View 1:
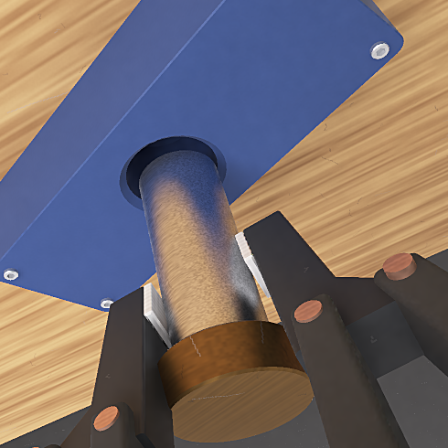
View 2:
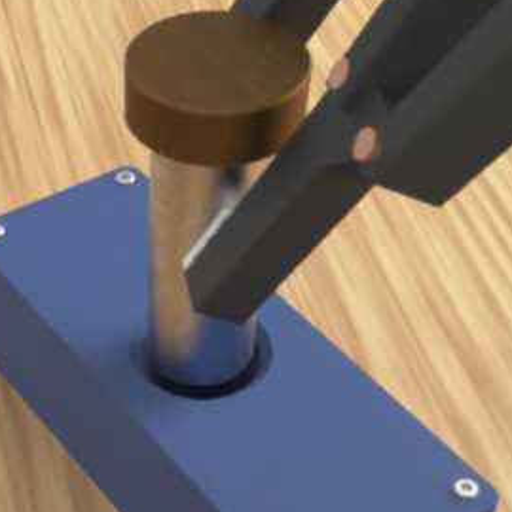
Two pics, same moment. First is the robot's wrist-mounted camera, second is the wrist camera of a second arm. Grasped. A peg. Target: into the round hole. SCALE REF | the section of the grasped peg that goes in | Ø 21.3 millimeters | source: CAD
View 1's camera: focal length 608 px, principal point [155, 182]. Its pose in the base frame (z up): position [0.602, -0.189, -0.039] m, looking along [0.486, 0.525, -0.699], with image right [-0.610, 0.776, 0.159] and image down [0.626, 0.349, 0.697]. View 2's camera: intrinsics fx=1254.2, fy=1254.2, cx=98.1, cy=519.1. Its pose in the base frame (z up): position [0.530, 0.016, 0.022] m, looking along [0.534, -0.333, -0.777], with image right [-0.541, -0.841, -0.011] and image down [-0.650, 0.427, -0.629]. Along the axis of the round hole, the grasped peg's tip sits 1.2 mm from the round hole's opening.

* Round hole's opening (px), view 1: [173, 177]
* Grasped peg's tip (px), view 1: [178, 180]
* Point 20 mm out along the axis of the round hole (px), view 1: [188, 233]
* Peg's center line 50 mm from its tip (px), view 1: [223, 346]
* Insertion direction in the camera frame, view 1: [-0.16, -0.70, 0.70]
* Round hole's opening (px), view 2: [200, 348]
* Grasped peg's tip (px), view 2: [198, 347]
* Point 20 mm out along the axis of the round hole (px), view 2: [206, 271]
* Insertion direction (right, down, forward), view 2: [0.01, 0.63, 0.78]
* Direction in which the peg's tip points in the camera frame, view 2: [0.01, 0.63, 0.78]
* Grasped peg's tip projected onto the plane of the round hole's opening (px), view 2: [198, 352]
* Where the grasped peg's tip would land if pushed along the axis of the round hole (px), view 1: [177, 177]

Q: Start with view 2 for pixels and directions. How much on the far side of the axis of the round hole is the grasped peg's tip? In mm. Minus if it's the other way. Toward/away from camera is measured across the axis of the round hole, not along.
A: -1.1

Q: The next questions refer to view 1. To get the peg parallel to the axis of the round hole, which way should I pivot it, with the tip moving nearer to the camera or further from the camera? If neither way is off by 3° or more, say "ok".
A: ok
